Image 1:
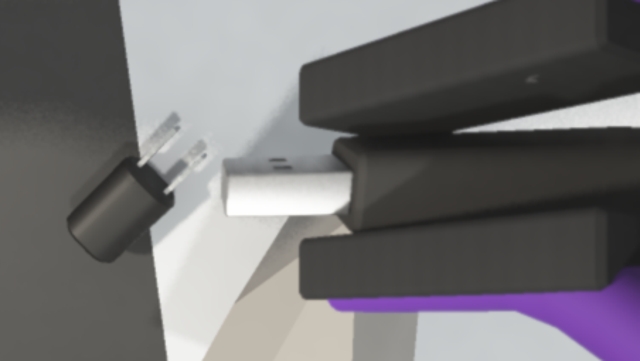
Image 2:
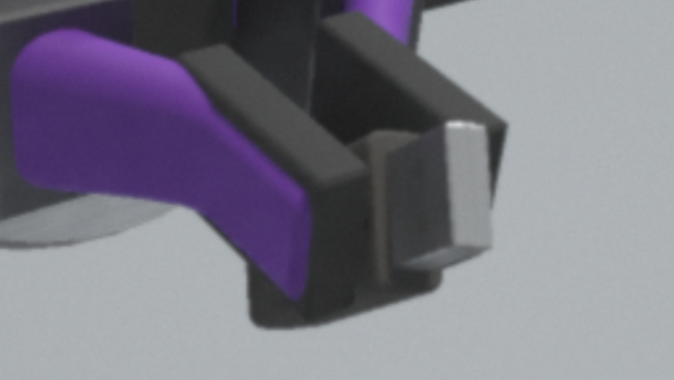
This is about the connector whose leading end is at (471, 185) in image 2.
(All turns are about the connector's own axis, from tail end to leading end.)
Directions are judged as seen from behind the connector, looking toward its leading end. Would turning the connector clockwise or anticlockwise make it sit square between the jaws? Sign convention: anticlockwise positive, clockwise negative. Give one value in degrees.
-20
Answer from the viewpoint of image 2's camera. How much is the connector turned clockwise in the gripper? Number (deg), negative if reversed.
20
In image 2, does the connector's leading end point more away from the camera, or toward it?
toward
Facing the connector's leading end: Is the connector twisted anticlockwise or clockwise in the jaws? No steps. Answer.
clockwise
